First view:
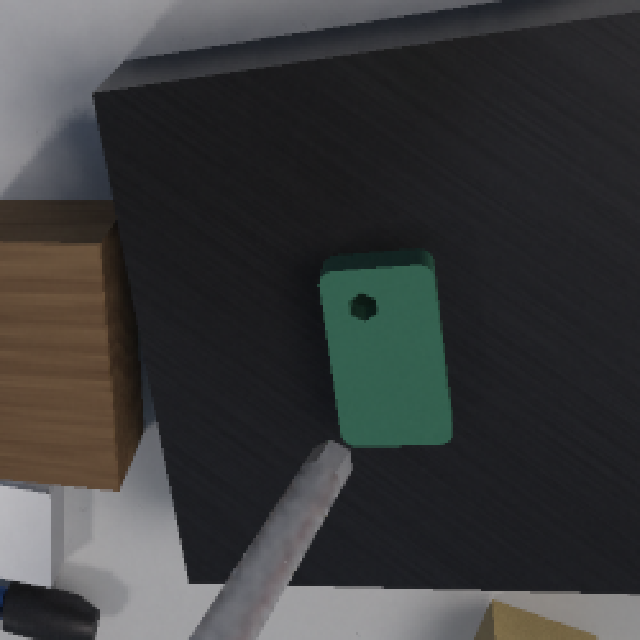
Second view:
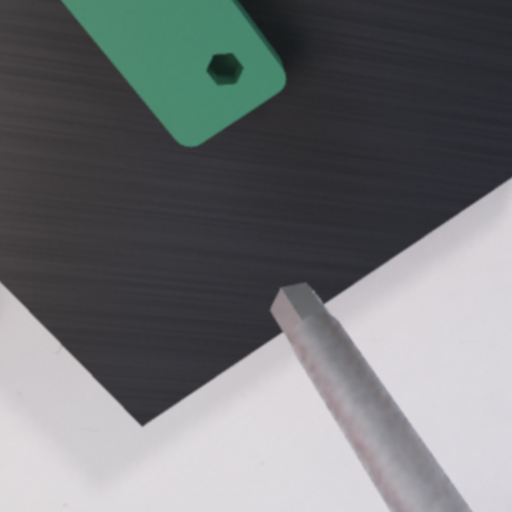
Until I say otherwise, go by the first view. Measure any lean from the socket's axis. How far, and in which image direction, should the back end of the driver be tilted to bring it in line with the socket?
9.8° to the right

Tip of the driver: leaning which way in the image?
Right

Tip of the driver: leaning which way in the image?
Right

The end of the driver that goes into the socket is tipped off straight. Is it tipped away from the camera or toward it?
away

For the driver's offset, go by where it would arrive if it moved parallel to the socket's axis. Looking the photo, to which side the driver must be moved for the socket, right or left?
Right

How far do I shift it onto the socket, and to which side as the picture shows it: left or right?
2.1 mm to the right

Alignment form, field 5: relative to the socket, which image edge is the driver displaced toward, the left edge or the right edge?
Left edge

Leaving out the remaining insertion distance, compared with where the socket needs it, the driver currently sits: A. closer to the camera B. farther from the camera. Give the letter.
A

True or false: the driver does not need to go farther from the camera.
False

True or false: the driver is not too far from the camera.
True
